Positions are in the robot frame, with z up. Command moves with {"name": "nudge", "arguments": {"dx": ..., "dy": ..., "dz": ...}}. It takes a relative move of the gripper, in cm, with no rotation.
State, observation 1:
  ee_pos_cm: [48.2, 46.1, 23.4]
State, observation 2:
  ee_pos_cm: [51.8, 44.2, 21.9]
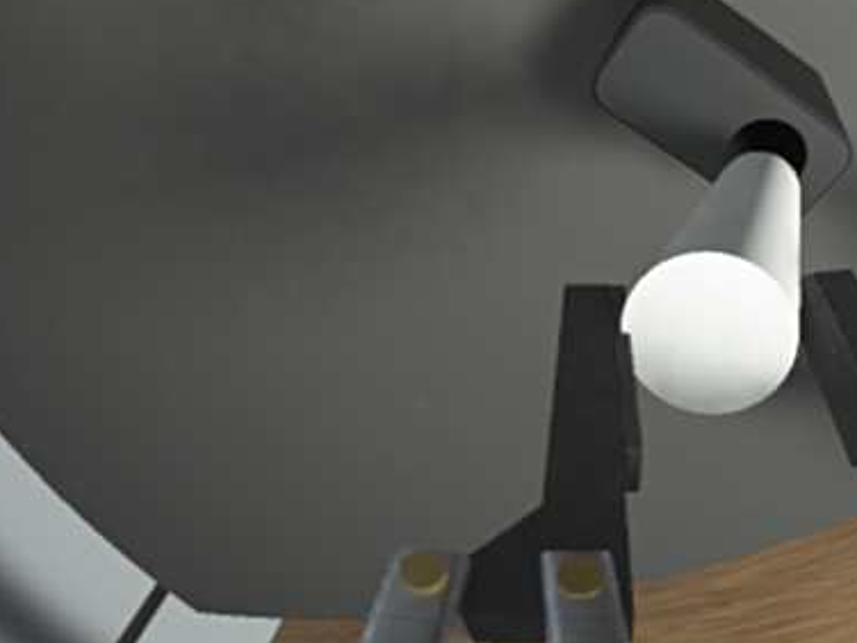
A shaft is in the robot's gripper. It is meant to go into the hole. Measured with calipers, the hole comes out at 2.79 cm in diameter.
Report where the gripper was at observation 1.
[48.2, 46.1, 23.4]
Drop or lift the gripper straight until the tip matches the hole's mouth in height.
{"name": "nudge", "arguments": {"dx": 0.0, "dy": 0.0, "dz": -2.6}}
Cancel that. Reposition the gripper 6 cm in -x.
{"name": "nudge", "arguments": {"dx": -6.0, "dy": 0.0, "dz": 0.0}}
